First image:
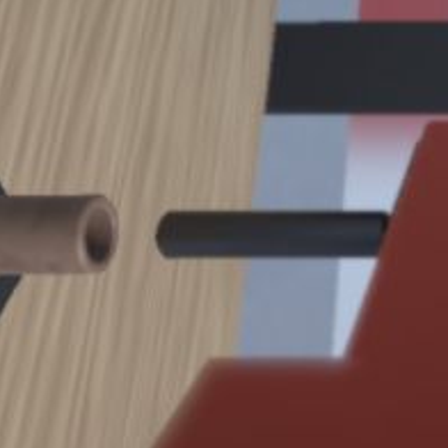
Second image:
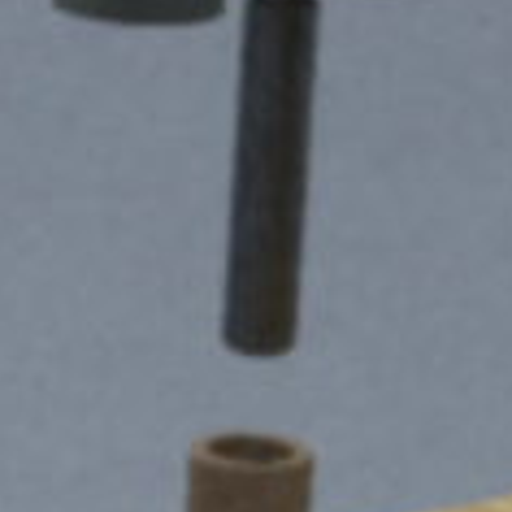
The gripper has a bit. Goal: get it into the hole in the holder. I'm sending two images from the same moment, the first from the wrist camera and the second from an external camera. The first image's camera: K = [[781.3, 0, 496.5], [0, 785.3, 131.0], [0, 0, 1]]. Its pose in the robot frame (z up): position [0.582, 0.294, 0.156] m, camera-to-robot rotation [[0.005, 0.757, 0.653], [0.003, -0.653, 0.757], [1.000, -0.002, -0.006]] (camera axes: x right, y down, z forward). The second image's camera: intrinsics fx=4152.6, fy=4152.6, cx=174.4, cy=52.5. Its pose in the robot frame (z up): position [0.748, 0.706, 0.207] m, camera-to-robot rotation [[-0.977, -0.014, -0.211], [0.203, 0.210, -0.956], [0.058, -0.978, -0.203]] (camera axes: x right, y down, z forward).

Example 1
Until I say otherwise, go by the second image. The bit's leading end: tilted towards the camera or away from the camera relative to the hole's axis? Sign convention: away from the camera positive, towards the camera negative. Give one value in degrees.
0

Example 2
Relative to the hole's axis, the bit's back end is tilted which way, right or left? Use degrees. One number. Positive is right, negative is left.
0
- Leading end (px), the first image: (164, 234)
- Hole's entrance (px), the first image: (100, 234)
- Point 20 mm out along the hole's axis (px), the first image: (242, 234)
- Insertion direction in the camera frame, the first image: [-1.00, 0.00, 0.01]
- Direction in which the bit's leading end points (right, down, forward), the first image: [-1.00, 0.00, 0.01]
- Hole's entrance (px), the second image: (251, 448)
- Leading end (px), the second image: (258, 349)
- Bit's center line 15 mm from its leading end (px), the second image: (269, 182)
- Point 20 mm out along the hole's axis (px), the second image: (265, 227)
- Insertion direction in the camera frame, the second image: [-0.06, 0.98, 0.20]
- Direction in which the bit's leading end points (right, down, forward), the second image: [-0.06, 0.98, 0.20]
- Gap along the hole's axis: 9.0 mm
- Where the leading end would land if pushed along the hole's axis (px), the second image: (251, 448)
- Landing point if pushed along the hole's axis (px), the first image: (100, 234)

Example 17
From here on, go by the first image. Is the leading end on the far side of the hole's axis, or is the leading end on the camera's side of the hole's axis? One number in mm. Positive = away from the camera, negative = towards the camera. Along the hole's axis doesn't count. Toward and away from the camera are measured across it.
-0.1
